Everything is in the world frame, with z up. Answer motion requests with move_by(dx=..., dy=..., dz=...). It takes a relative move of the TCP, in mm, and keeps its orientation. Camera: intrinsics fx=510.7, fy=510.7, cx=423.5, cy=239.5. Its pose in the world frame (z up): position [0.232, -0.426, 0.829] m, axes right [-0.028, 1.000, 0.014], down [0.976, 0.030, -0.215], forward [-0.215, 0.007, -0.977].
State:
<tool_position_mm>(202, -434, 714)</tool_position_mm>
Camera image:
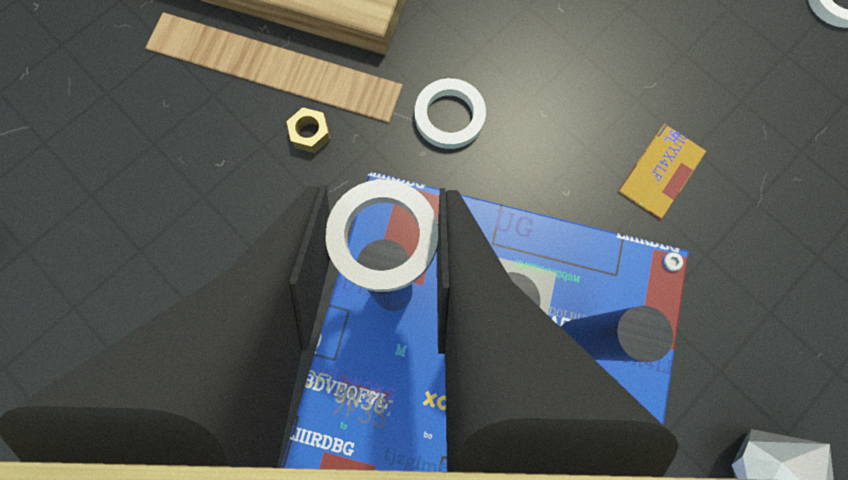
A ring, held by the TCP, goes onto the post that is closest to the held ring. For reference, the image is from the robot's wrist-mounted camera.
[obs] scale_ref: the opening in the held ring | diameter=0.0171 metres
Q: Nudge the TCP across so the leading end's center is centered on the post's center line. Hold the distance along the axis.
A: move_by(dx=6, dy=0, dz=0)
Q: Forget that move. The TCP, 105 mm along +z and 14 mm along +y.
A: move_by(dx=0, dy=14, dz=105)
